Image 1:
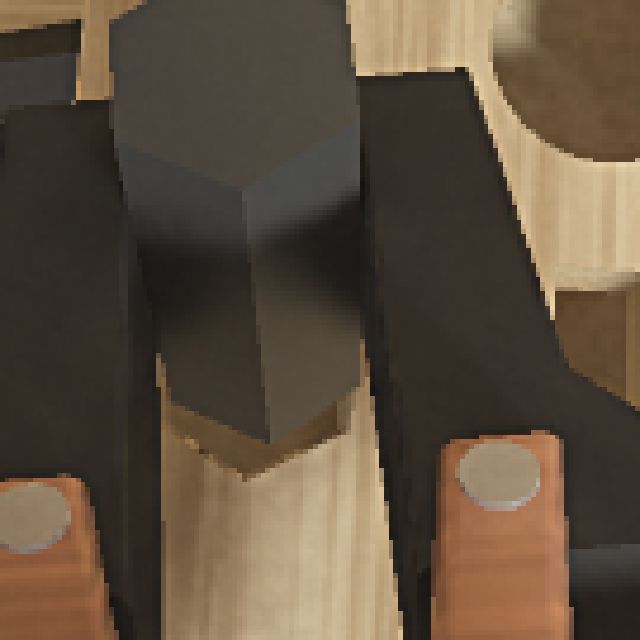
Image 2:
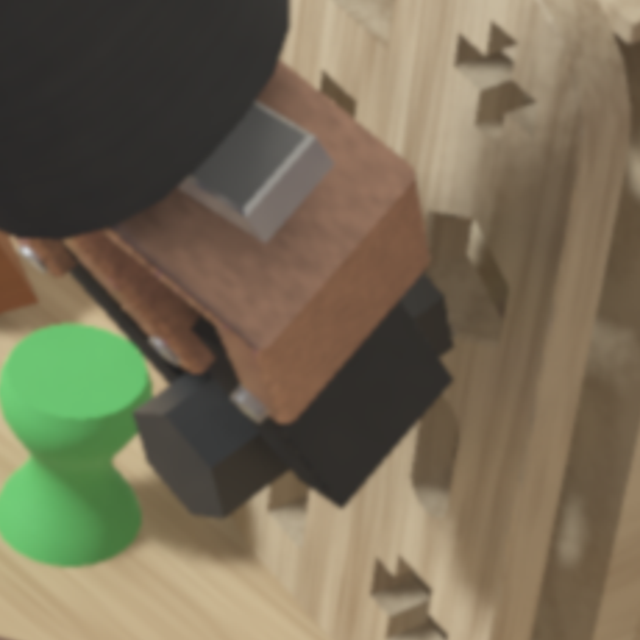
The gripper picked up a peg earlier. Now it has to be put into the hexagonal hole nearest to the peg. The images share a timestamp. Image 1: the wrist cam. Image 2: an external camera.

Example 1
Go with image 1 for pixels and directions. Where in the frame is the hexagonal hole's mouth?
(251, 362)
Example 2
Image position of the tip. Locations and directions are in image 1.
(262, 342)
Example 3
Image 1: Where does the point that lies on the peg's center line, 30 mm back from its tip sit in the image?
(241, 150)
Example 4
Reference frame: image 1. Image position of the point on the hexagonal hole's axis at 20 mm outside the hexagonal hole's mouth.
(268, 304)
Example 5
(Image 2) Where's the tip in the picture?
(408, 296)
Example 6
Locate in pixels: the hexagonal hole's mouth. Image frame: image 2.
(463, 279)
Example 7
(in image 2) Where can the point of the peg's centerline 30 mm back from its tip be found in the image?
(237, 422)
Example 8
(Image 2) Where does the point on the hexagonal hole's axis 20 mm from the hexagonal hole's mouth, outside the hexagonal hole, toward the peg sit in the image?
(339, 326)
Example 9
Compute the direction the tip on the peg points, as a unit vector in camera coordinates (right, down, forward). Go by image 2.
[0.75, -0.55, 0.37]
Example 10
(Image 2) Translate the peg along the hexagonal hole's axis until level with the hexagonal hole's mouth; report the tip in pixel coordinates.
(462, 275)
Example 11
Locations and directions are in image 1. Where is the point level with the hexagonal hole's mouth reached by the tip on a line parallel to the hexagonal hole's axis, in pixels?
(255, 366)
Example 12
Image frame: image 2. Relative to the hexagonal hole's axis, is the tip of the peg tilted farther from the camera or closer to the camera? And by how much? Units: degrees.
Closer, 4°
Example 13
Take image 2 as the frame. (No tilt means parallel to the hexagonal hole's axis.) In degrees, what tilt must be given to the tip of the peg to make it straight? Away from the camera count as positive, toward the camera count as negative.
+4°
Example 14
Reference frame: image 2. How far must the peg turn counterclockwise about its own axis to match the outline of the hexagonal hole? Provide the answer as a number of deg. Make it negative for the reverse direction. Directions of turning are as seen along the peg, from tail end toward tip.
-8
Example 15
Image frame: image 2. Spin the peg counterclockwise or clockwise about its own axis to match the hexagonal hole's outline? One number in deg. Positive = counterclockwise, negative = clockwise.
-8
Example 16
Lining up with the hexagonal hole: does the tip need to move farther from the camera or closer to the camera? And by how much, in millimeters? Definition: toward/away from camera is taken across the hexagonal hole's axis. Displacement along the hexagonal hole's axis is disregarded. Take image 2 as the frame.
0 mm
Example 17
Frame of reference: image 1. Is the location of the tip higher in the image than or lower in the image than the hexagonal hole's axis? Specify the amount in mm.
0 mm
